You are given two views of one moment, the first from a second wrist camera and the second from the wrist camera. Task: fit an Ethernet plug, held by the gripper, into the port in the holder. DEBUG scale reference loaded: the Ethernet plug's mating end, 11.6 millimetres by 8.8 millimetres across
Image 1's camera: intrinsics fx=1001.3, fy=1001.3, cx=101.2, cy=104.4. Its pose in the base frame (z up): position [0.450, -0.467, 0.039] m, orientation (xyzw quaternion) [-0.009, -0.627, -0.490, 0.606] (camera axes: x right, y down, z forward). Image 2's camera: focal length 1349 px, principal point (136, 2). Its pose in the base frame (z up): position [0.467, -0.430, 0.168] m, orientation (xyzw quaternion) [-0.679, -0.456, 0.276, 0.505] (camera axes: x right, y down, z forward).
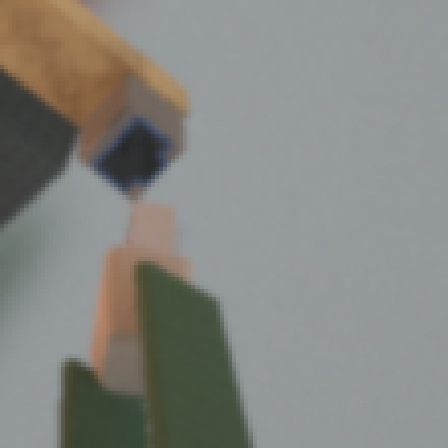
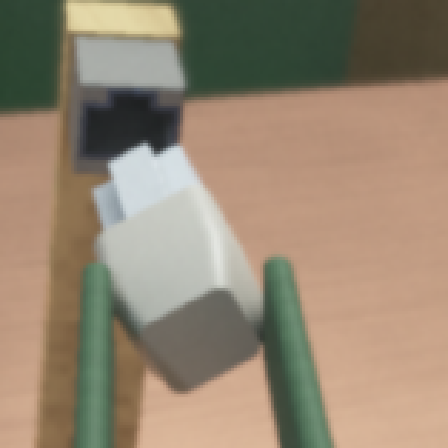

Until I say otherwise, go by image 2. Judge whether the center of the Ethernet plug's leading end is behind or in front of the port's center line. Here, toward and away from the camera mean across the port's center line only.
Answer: In front
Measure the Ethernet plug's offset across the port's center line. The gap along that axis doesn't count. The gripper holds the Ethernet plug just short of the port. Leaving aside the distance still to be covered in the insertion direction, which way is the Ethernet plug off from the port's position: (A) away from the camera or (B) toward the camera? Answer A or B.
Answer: B
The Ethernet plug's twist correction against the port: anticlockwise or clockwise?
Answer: The twist correction is clockwise.
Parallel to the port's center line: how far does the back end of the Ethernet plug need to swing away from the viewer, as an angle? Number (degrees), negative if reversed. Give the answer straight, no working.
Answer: -1
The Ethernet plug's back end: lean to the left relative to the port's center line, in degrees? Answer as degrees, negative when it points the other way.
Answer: -4
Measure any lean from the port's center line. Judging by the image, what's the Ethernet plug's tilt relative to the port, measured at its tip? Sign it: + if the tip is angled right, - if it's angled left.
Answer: -4°
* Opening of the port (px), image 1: (131, 155)
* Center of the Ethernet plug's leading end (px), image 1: (148, 233)
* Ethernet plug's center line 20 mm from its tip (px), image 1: (143, 309)
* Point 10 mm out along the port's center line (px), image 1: (131, 180)
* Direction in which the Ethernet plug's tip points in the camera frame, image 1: [0.08, -0.43, 0.90]
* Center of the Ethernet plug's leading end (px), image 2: (148, 187)
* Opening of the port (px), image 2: (129, 132)
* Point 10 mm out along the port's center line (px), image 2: (134, 165)
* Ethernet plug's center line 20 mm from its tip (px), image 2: (178, 275)
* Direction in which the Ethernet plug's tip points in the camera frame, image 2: [-0.15, -0.34, 0.93]
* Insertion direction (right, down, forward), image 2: [-0.08, -0.35, 0.94]
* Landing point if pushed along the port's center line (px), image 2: (132, 105)
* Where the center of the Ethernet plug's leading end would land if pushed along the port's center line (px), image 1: (148, 169)
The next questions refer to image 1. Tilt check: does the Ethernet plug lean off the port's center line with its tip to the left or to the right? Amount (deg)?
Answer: Right, 3°
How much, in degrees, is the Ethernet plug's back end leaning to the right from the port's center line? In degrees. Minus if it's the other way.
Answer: -3
